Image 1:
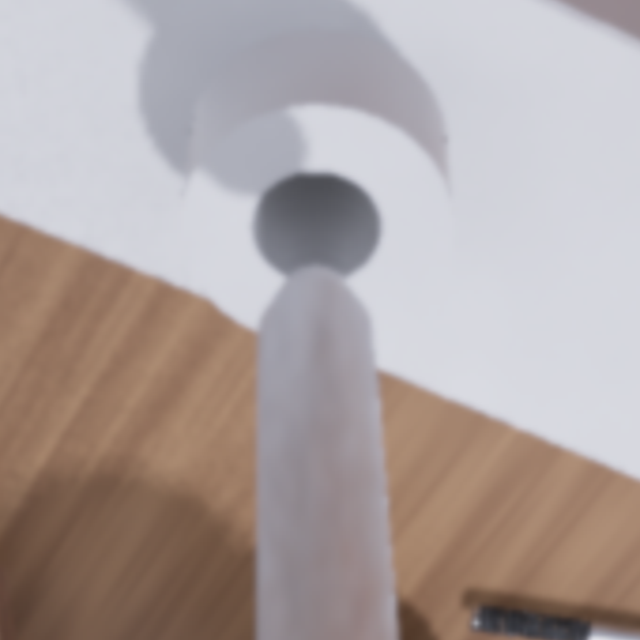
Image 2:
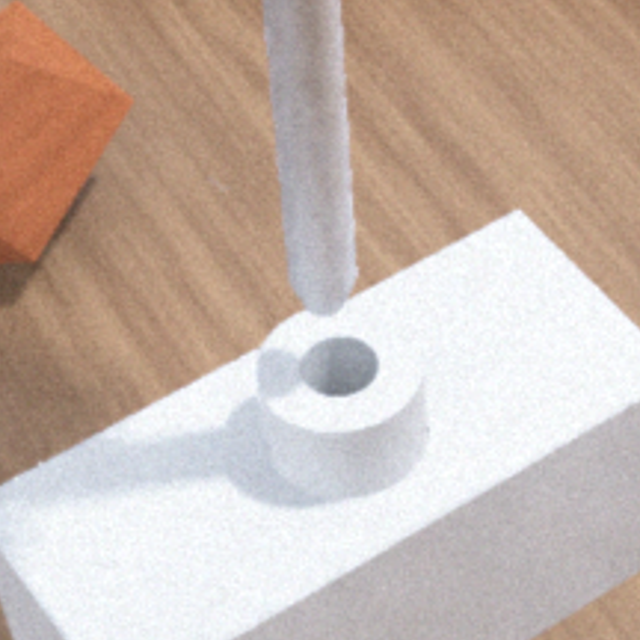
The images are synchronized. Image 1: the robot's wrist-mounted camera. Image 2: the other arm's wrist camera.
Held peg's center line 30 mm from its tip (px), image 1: [326, 625]
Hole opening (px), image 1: [316, 228]
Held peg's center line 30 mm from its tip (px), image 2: [307, 78]
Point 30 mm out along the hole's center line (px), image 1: [310, 511]
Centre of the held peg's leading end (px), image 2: [324, 302]
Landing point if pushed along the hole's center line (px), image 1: [316, 216]
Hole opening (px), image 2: [339, 366]
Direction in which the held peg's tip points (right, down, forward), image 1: [-0.03, -0.64, 0.76]
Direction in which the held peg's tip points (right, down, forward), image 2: [-0.05, 0.64, 0.76]
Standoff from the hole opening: 9.6 mm
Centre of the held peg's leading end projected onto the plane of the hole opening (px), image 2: [332, 363]
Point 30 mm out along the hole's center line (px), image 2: [314, 161]

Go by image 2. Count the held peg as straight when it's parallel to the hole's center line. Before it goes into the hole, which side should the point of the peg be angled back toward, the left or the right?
It should be angled back toward the right.

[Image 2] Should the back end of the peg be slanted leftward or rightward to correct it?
It should be slanted leftward.

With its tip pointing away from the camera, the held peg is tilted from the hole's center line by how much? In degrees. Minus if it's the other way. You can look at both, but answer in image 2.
-1
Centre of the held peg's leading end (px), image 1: [314, 295]
